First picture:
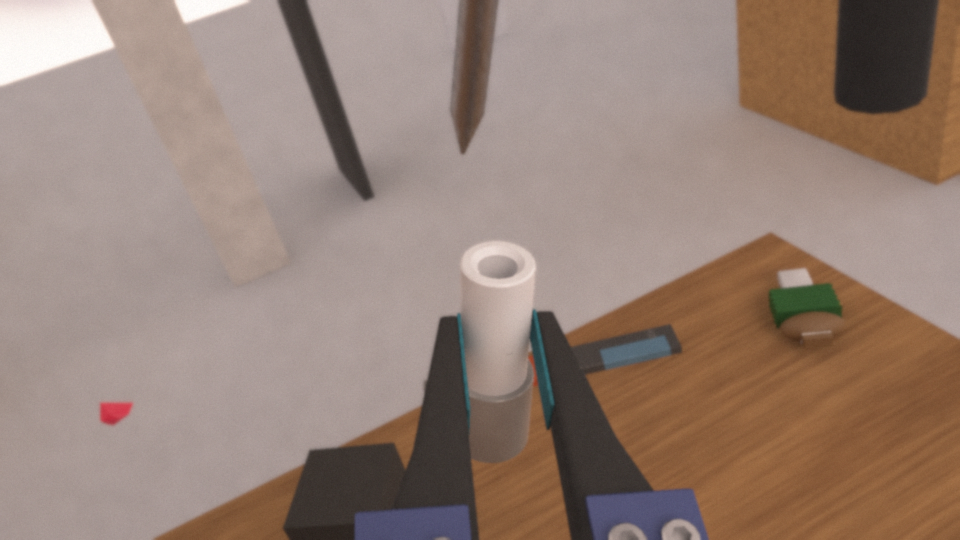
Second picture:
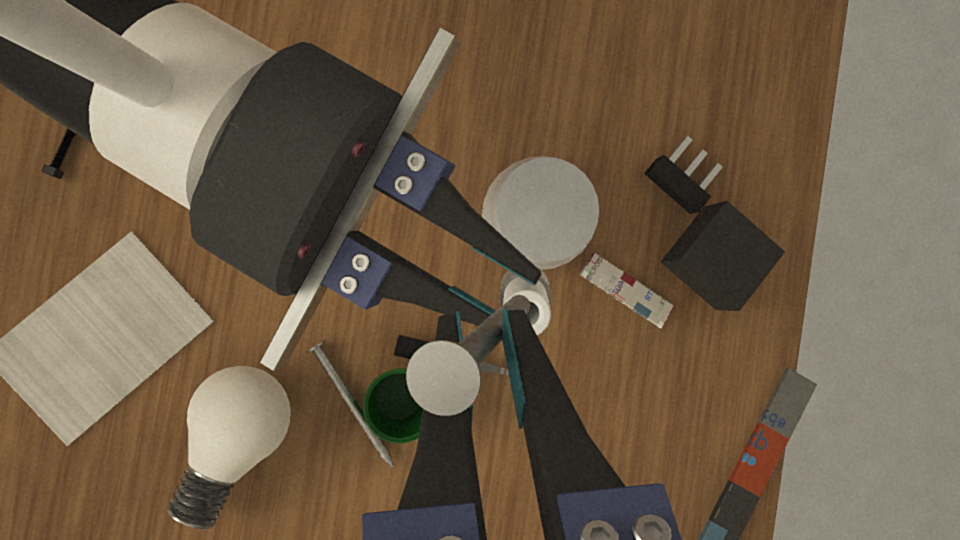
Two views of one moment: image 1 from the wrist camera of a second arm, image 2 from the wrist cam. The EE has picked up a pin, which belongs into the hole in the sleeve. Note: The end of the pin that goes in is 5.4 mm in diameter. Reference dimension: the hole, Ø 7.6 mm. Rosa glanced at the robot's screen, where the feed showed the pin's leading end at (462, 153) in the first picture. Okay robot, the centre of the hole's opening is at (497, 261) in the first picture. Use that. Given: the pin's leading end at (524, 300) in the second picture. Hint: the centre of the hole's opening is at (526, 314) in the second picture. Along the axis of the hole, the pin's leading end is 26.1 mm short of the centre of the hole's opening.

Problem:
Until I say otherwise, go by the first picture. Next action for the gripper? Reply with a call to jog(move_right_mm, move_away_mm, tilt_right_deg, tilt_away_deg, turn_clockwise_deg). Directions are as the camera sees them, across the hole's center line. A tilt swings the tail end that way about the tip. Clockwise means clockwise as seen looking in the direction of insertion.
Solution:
jog(6.5, 6.0, -5, 9, 0)
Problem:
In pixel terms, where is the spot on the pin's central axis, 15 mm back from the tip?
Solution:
(471, 70)
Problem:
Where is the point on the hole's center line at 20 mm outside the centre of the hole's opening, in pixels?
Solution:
(502, 168)
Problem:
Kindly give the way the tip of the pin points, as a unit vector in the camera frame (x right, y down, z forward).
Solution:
[-0.10, 0.68, 0.72]
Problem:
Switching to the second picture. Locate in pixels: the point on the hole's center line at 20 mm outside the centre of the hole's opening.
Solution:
(527, 329)
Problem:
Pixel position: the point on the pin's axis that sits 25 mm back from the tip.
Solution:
(506, 317)
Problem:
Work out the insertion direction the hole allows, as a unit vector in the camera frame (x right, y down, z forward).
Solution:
[0.04, -0.14, 0.99]
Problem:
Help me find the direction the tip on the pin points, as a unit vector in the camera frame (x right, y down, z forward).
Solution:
[0.21, -0.11, 0.97]
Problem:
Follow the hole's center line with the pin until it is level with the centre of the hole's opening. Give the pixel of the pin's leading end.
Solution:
(523, 284)
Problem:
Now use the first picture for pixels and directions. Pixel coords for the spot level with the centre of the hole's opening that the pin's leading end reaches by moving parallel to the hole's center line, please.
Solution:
(461, 281)
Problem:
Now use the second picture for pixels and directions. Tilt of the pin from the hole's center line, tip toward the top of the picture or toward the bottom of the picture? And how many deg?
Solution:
1° down
